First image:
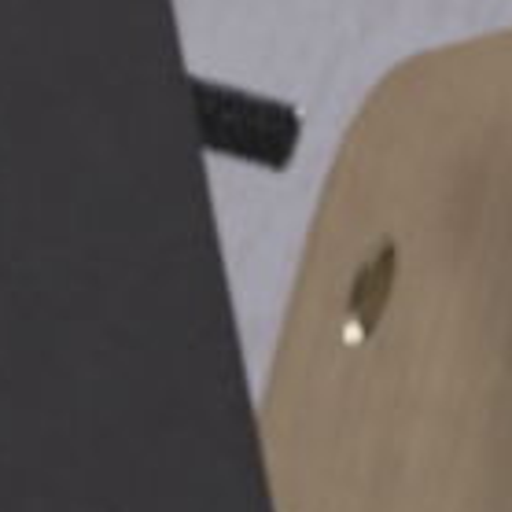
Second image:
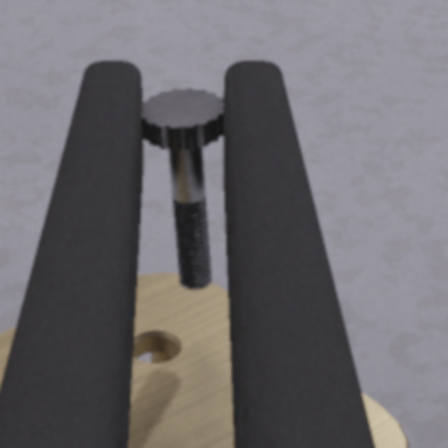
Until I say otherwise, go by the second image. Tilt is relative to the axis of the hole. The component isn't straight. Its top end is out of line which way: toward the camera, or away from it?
away
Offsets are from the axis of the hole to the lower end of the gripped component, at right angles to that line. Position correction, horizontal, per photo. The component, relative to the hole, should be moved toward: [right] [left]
Left
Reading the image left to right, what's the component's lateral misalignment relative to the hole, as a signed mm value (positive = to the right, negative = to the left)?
+4.7 mm
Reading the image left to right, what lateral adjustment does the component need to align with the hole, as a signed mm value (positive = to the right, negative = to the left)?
-4.7 mm
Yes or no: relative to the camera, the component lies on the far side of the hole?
Yes
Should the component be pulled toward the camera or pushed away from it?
pulled
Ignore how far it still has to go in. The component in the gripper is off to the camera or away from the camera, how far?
Away from the camera, 4.0 mm.
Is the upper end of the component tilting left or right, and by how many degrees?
Left, 4 degrees
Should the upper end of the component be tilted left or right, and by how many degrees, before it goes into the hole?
Right, 4 degrees
